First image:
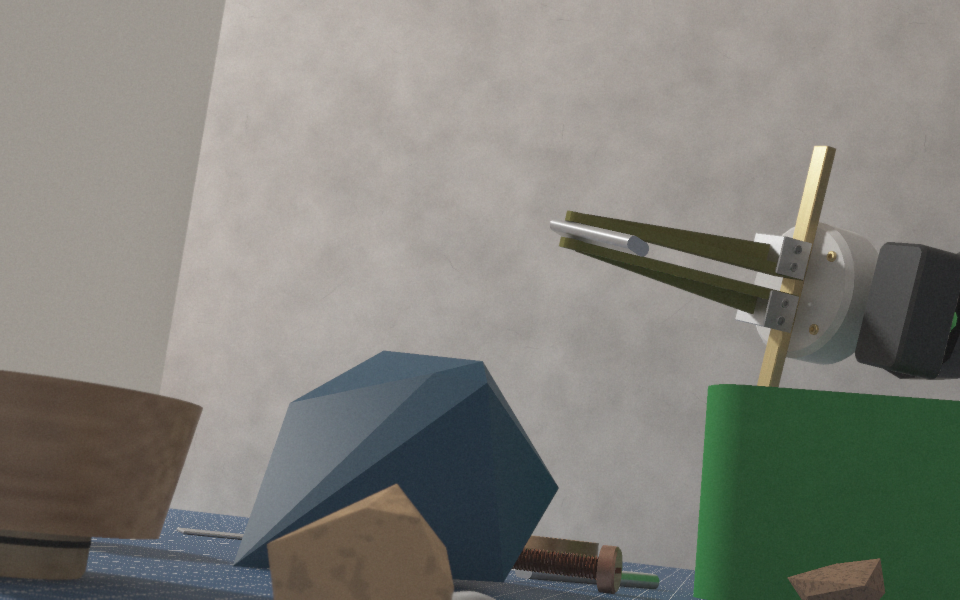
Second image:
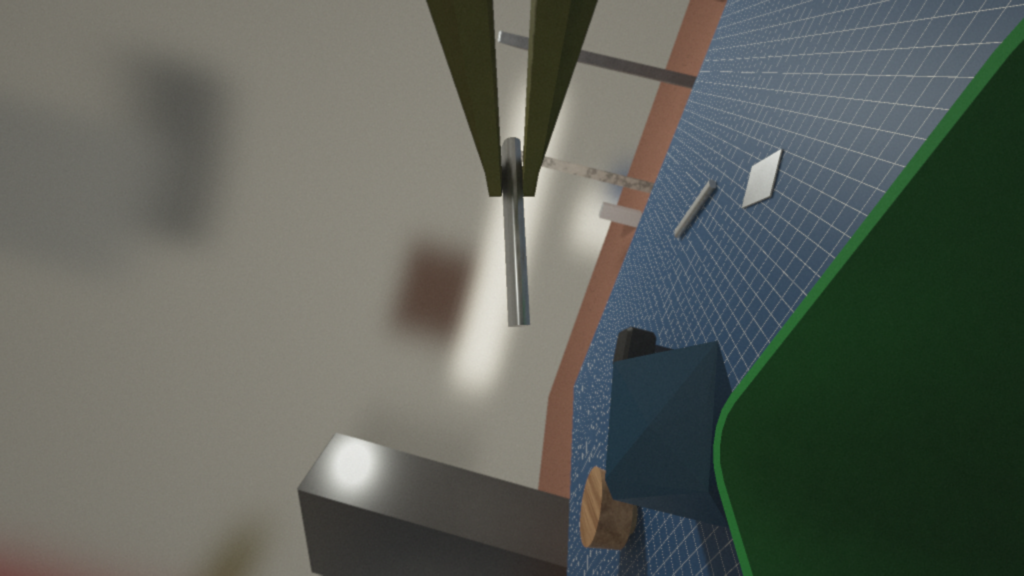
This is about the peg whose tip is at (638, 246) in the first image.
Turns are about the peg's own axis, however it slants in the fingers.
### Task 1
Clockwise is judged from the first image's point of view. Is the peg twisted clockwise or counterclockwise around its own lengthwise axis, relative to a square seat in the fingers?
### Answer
Clockwise
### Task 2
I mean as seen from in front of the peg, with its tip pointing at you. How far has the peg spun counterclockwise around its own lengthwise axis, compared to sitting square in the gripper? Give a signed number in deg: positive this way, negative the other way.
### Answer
-15.4
